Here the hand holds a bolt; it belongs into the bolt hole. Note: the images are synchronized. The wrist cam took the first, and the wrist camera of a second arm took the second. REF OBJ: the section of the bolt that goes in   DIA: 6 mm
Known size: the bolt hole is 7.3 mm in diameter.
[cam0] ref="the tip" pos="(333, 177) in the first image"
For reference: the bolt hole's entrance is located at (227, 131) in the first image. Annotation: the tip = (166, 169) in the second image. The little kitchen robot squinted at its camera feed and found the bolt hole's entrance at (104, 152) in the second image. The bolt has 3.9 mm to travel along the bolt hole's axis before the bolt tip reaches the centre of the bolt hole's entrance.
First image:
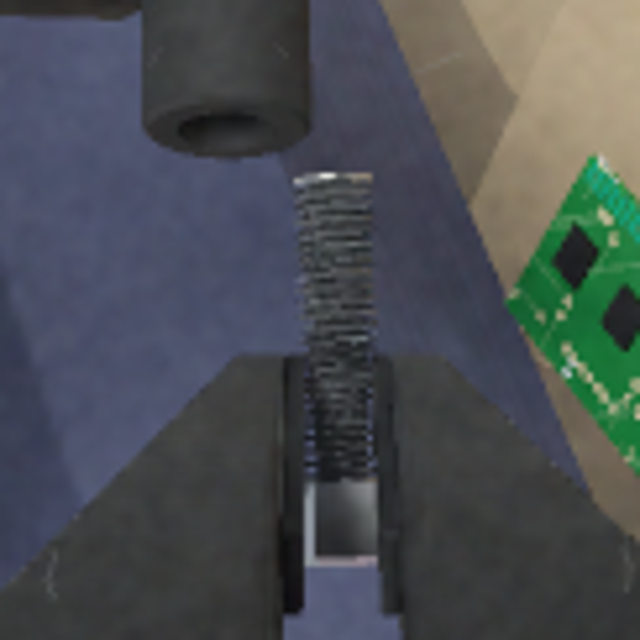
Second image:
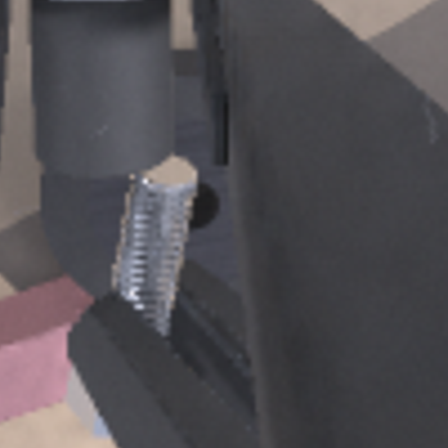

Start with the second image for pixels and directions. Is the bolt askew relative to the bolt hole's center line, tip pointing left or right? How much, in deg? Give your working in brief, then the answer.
Tip at (166, 169)
10 mm back along its center line: (148, 261)
If it were straight, that would be at (167, 270)
The difference has a component of 18.7 px left
At about 10.87 px/mm, that's 18.7 / 10.87 = 1.7 mm
Its rear end leans asin(1.7 / 10) = 10° that way, so its tip points right
Final answer: 10° right
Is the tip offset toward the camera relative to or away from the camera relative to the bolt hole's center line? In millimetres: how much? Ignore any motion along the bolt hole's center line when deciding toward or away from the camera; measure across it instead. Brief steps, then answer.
The second image: tip at (166, 169), bolt hole at (104, 152)
The first image: tip at (333, 177), bolt hole at (227, 131)
Let g be the gap along the axis, d the offset away from the second image's camera, and s the offset to the right in the second image
s ≈ 5.4 mm
In the second image it looks 1.6 mm out along the axis: 0.93 g - 0.38 d + 0.01 s = 1.6
In the first image it looks 7.5 mm across the axis (right is positive): 0.82 d + 0.57 s = 7.5
Solving: g = 3.9 mm, d = 5.4 mm
Final answer: 5.4 mm away
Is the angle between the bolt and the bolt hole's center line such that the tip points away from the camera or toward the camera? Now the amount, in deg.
9° toward
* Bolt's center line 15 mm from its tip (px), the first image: (339, 386)
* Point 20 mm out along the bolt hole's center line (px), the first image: (228, 399)
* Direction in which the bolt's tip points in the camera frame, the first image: [-0.03, -1.00, 0.02]
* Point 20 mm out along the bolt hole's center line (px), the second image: (109, 358)
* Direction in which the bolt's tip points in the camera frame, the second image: [0.17, -0.87, -0.45]
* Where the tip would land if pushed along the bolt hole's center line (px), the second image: (165, 128)
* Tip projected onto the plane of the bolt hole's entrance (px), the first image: (332, 125)
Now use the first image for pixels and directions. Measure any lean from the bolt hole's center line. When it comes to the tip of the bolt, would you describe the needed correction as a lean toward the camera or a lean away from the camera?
Away
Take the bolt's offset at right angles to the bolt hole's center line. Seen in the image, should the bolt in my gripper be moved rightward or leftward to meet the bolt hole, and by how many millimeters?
Leftward, 7.6 mm
